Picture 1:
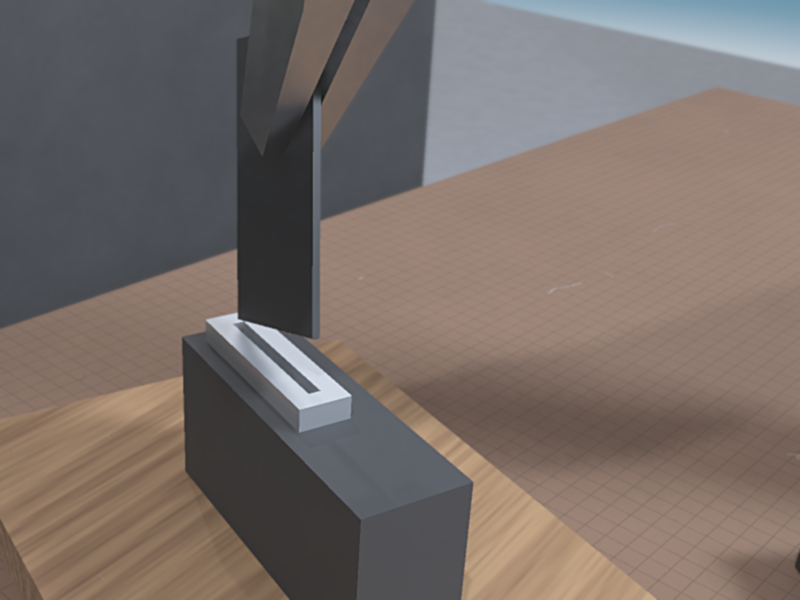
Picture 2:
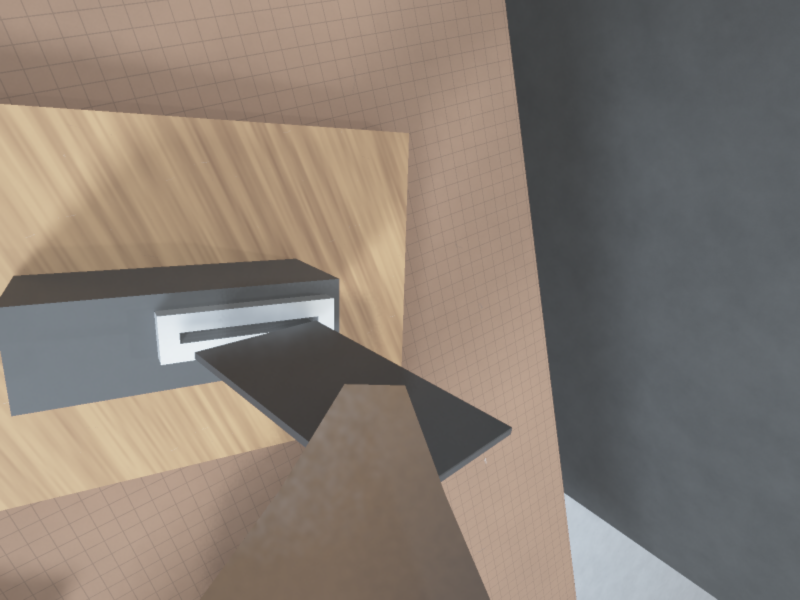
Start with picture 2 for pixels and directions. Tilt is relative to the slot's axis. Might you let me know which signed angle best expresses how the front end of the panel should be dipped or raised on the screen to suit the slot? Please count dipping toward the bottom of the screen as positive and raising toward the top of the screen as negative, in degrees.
+9°
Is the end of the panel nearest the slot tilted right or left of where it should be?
left
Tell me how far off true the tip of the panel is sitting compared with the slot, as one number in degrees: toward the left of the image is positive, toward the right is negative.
17°
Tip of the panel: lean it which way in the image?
Right
